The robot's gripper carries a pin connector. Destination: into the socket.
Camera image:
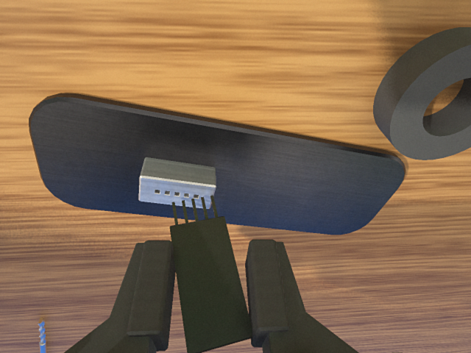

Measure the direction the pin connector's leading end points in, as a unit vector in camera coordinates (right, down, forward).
[-0.24, -0.84, 0.49]
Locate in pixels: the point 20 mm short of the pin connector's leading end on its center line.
[207, 275]
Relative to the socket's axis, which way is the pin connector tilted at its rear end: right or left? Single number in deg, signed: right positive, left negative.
+13.2
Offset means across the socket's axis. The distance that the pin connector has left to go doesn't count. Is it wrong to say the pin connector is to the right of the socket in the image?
No
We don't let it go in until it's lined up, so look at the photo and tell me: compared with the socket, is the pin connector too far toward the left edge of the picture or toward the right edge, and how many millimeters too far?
Toward the right edge, 4.2 mm
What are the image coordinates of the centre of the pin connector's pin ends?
[192, 199]
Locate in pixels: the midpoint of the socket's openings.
[177, 194]
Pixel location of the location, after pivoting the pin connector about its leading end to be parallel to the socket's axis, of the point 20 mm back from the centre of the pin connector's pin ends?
[188, 266]
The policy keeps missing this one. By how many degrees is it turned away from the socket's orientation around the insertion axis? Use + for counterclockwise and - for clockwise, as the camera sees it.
10.6°
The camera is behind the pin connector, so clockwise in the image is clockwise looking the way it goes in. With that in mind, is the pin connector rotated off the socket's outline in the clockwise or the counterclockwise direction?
It's rotated off in the counterclockwise direction.
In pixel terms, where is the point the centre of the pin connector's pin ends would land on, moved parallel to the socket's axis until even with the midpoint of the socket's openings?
[193, 195]
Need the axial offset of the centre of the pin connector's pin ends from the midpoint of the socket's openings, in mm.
1.3
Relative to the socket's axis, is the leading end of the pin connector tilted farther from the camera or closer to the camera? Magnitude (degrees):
16.3° closer
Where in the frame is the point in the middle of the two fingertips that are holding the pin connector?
[211, 252]
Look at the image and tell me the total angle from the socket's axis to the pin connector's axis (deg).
20.9
